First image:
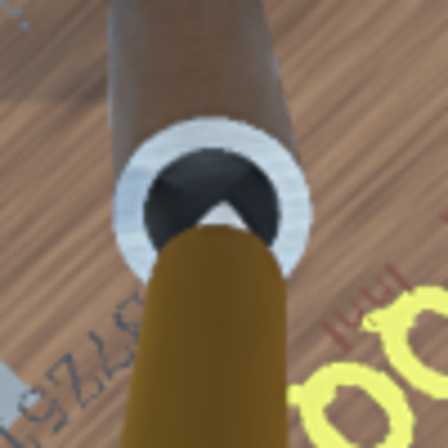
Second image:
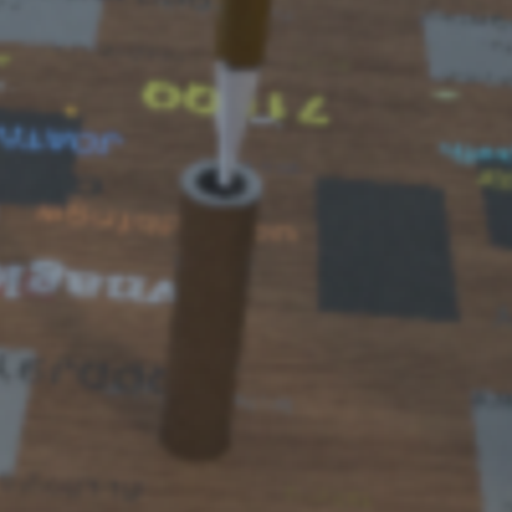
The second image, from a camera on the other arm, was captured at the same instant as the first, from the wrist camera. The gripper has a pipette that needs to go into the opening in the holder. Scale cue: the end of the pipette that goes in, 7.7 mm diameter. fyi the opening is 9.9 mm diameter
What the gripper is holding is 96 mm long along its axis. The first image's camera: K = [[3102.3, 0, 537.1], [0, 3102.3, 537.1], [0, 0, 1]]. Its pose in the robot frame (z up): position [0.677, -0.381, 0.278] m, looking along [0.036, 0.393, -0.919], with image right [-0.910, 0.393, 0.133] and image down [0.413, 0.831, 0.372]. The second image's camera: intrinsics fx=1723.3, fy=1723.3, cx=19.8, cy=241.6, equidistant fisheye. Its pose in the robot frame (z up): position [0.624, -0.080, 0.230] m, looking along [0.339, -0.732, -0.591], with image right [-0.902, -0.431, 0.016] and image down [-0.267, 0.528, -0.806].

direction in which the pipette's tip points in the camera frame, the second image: [-0.04, 0.86, 0.52]

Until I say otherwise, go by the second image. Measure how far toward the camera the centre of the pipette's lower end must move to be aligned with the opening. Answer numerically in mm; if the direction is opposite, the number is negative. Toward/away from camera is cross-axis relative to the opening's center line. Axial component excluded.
0
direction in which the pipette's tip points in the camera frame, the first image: [-0.08, -0.30, 0.95]

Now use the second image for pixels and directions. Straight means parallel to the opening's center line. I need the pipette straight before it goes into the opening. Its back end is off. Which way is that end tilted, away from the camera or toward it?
Away from the camera.

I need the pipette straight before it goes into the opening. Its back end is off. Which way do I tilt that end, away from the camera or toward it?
Toward the camera.
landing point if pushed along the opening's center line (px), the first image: [223, 213]
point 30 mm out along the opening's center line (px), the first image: [229, 346]
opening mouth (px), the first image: [212, 214]
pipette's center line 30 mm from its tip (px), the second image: [242, 27]
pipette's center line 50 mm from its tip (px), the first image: [208, 393]
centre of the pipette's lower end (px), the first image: [223, 214]
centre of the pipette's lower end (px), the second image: [225, 183]
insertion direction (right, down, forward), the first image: [-0.13, -0.37, 0.92]
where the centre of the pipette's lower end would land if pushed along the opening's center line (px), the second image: [225, 184]
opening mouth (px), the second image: [221, 182]

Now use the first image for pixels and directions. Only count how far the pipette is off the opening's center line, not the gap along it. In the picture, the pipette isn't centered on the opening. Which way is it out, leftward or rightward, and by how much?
Rightward, 1 mm

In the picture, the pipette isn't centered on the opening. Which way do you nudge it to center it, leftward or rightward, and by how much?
Leftward, 1 mm
